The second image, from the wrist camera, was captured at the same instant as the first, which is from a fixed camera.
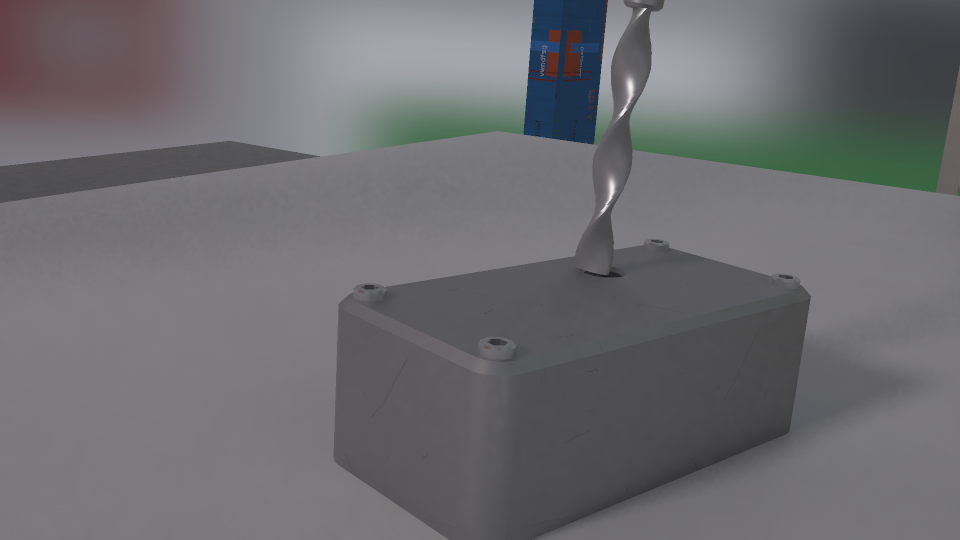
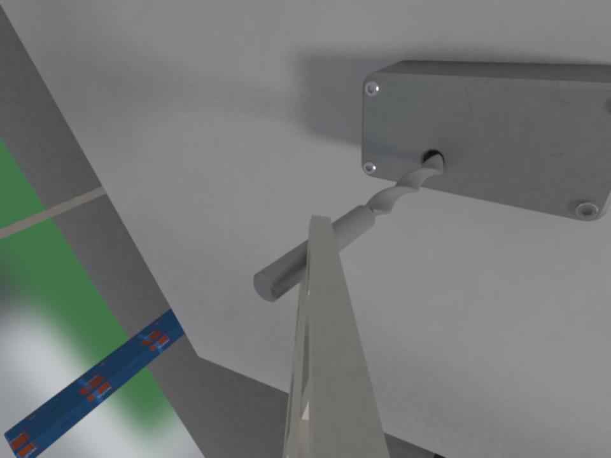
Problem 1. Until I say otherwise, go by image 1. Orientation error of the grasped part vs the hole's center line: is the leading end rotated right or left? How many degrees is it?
5.1° left

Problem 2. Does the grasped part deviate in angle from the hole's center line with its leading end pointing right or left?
Left

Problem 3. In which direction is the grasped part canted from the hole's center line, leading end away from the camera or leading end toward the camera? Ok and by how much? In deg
2.8° toward

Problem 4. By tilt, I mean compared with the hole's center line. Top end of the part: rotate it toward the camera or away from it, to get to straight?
Toward

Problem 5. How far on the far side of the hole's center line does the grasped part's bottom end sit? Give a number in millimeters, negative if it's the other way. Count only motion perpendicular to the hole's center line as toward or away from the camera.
-2

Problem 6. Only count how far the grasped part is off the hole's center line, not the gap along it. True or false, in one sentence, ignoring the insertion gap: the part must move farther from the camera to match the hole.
True, it must move farther from the camera.

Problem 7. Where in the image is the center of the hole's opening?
[603, 271]

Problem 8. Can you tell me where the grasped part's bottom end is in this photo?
[591, 270]

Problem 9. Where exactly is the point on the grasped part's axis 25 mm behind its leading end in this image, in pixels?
[615, 149]

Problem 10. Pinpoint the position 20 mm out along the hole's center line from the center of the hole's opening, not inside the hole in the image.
[613, 175]

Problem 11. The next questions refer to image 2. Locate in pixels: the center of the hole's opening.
[432, 160]

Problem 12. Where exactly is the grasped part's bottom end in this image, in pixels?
[439, 163]

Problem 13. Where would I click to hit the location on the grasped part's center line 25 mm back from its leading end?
[408, 185]

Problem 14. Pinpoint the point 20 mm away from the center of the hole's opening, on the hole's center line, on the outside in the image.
[412, 179]

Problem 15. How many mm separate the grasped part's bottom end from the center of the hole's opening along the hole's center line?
0 mm

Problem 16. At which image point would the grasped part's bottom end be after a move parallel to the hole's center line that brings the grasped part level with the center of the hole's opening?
[439, 163]

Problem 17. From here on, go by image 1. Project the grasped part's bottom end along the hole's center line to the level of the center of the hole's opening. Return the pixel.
[591, 272]

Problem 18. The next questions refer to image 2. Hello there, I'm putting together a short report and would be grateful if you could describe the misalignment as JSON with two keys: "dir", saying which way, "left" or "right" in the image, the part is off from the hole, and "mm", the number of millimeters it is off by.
{"dir": "right", "mm": 3}

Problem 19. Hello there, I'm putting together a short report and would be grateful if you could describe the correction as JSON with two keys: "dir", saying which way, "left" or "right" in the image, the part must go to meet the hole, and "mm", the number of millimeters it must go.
{"dir": "left", "mm": 3}
